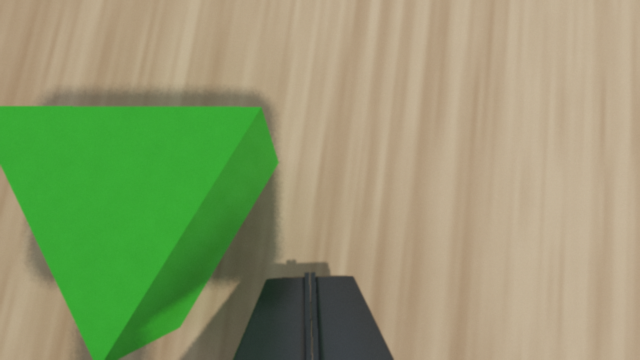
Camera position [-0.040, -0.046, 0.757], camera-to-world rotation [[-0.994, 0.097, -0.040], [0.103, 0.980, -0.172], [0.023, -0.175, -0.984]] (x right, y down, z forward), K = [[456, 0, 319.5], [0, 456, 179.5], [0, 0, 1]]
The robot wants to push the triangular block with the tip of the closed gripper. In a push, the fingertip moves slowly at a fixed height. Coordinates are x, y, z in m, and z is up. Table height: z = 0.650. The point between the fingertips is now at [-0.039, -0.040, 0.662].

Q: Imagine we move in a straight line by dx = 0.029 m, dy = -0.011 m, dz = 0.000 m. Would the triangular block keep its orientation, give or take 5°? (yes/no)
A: no
